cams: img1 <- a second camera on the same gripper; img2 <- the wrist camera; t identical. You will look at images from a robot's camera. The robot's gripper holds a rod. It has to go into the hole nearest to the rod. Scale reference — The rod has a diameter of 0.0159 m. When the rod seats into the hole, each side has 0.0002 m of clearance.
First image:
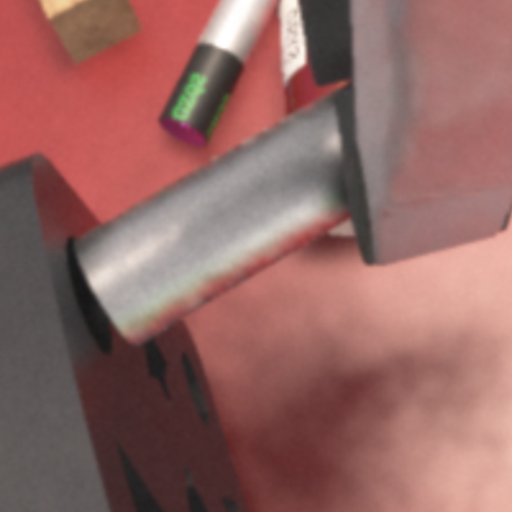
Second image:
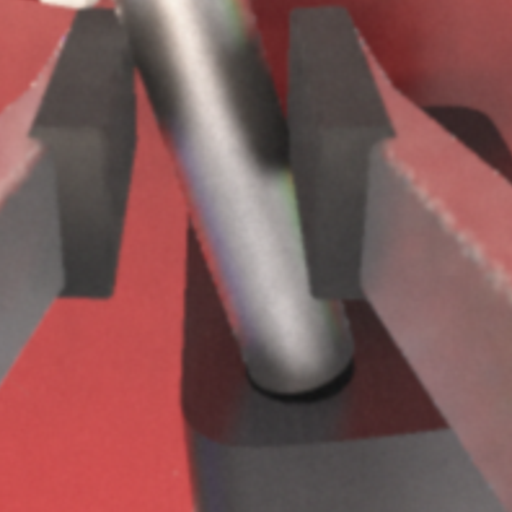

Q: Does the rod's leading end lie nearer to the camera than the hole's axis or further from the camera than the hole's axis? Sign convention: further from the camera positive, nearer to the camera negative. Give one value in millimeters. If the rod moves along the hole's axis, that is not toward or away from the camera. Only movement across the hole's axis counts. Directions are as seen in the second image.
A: 0.8
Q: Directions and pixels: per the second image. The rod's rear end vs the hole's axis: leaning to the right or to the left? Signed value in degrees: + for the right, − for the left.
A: -12.9
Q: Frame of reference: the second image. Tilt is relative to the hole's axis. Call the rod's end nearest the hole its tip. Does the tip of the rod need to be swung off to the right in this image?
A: No.
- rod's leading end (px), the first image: [105, 293]
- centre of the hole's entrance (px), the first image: [89, 295]
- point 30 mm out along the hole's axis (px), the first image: [308, 222]
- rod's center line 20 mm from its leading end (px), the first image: [236, 215]
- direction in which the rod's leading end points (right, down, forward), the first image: [-0.84, 0.51, -0.19]
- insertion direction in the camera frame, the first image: [-0.94, 0.31, -0.13]
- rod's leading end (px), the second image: [300, 354]
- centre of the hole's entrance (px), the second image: [300, 367]
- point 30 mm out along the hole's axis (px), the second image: [295, 198]
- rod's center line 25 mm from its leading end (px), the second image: [255, 222]
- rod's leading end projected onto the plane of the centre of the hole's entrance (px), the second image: [301, 364]
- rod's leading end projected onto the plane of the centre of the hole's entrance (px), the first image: [92, 298]
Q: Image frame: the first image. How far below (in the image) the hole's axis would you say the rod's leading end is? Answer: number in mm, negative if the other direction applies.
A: 0.4
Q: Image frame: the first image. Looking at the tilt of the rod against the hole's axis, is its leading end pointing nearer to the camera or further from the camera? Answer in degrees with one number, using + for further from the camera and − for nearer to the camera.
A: -4.4
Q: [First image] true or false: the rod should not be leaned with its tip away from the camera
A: false
